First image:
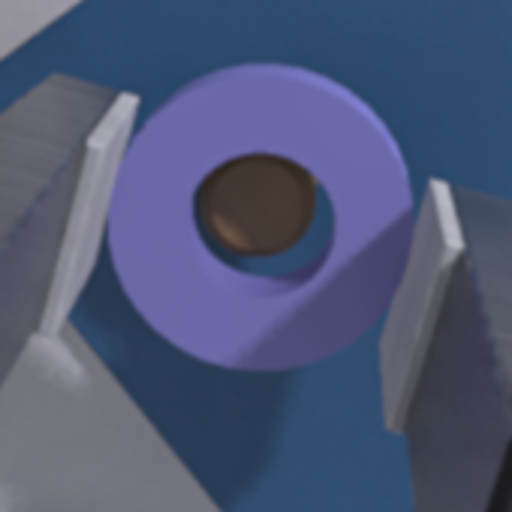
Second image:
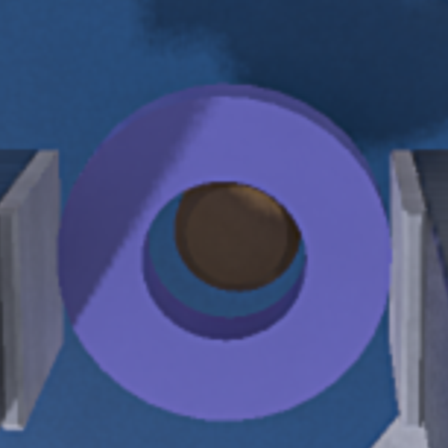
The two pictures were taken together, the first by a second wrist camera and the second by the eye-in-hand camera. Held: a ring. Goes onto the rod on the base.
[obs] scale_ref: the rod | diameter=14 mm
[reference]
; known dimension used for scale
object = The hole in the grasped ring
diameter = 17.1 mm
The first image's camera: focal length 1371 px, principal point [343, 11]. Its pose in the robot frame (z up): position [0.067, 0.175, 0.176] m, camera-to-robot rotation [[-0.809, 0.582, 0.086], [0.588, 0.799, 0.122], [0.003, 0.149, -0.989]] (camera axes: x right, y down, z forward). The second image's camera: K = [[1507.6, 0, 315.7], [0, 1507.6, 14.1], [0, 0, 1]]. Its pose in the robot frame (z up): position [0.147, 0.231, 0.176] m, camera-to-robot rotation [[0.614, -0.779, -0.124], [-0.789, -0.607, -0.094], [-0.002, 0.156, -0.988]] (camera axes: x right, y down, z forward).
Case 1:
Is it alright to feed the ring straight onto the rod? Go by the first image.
Yes. It's lined up and straight, so push it straight on.
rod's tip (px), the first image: [256, 205]
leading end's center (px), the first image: [264, 207]
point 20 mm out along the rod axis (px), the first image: [245, 260]
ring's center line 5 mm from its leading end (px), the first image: [261, 220]
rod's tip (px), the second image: [236, 234]
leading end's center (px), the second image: [228, 241]
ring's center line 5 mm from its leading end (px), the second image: [225, 255]
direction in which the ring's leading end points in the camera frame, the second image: [0.00, -0.15, 0.99]
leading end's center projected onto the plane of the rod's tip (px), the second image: [228, 238]
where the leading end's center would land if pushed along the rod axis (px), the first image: [264, 204]
